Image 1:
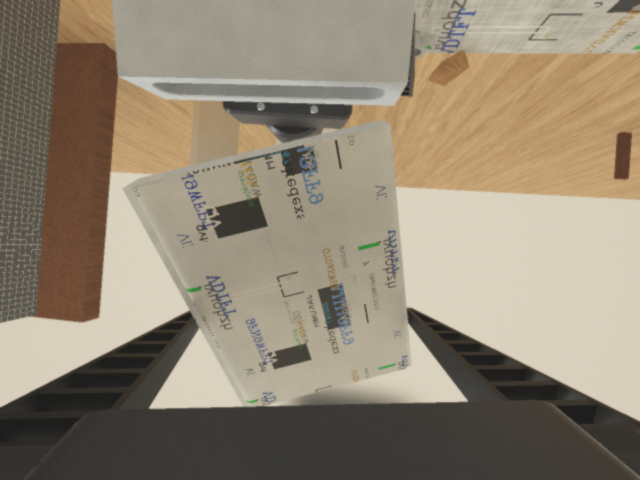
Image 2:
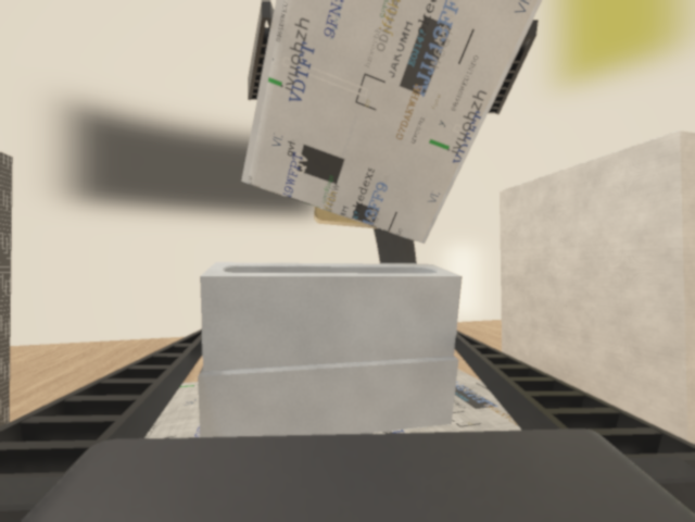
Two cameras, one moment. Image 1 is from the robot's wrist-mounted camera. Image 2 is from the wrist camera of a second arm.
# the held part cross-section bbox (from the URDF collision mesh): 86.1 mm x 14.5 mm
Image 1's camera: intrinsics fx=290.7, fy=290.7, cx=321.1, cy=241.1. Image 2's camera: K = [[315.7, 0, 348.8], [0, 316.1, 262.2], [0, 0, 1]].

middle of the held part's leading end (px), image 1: [260, 151]
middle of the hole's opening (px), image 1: [268, 92]
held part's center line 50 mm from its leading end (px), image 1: [297, 274]
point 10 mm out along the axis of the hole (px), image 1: [267, 120]
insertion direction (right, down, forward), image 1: [0.05, -0.98, -0.19]
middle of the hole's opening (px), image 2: [336, 269]
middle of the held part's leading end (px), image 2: [338, 210]
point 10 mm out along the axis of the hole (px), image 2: [337, 244]
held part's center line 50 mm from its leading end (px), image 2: [377, 93]
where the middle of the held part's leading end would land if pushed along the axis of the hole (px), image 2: [336, 261]
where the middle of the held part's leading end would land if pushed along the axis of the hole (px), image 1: [261, 73]
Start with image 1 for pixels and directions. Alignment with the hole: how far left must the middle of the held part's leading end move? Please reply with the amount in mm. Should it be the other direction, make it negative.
-2.4
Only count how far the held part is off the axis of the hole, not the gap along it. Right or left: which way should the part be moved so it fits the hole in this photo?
right
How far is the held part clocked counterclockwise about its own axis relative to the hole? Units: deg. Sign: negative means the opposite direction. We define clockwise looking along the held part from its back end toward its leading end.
-11
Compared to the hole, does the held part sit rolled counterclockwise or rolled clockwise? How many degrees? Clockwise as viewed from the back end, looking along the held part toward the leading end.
clockwise, 11 degrees
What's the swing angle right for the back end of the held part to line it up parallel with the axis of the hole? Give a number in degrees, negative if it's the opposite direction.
-17
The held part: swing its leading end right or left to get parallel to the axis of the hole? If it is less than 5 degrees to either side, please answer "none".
right
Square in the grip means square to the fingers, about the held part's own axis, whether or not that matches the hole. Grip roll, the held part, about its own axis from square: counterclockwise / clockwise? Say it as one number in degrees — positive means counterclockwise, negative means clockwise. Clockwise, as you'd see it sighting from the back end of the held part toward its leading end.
-4
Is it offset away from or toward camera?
Toward
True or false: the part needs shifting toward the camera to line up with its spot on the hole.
False
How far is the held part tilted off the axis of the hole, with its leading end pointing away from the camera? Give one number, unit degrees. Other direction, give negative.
-15
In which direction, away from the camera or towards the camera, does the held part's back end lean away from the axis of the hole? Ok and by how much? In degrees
away, 15 degrees
